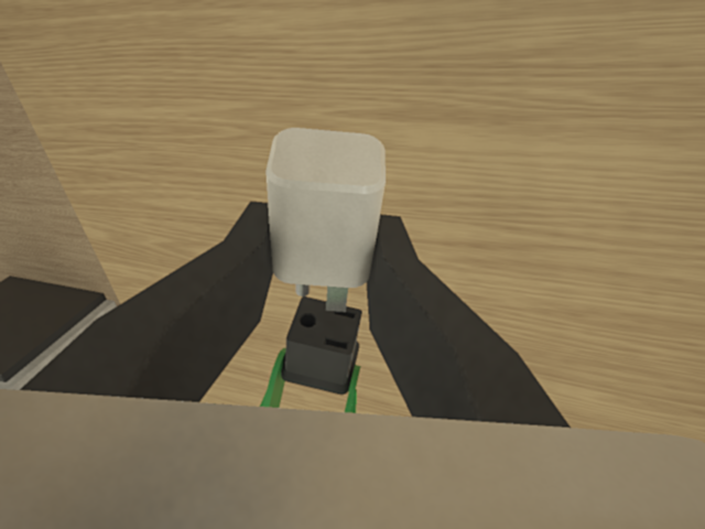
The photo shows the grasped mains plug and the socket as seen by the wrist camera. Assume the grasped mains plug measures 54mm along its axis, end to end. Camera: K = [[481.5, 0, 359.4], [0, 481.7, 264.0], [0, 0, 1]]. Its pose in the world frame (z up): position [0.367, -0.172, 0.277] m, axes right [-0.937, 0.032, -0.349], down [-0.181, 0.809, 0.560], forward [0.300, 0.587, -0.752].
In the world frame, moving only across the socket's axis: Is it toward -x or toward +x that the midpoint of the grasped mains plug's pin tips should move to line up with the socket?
-x

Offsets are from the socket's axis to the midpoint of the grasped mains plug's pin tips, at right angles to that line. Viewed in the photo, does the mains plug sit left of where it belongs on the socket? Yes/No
Yes

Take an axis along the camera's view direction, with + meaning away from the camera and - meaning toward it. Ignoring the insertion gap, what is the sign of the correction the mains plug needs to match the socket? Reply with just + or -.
-

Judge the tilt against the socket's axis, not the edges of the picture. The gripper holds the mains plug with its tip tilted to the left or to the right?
The tip is tilted to the right.

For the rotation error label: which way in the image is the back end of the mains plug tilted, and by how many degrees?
Left, 1.6°

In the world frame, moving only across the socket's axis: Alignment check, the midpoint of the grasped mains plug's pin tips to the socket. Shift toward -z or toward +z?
+z

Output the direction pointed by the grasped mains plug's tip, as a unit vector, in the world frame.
[0.19, 0.97, -0.17]

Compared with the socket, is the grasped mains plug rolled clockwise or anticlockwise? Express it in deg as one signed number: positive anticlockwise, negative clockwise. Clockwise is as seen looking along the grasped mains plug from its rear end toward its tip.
+10.7

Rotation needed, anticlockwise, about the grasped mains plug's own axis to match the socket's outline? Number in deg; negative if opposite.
-10.7

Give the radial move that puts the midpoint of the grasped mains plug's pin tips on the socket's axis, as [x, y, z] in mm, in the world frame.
[-4.3, 1.4, 5.0]

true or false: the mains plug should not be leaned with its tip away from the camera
true

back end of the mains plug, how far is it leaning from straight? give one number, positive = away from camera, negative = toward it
-3.3°

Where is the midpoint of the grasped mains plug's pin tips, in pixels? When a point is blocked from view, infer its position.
(321, 292)

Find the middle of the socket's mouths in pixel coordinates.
(325, 324)

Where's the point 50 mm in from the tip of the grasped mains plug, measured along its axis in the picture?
(327, 169)

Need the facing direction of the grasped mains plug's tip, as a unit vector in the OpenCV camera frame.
[-0.09, 0.65, 0.75]

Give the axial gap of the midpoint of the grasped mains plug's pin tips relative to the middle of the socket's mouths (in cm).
0.8 cm

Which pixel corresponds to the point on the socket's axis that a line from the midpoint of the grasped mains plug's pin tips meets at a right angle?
(327, 308)

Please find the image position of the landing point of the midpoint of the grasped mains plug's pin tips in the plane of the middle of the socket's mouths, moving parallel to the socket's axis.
(319, 308)

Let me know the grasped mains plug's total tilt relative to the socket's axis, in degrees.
3.7 degrees
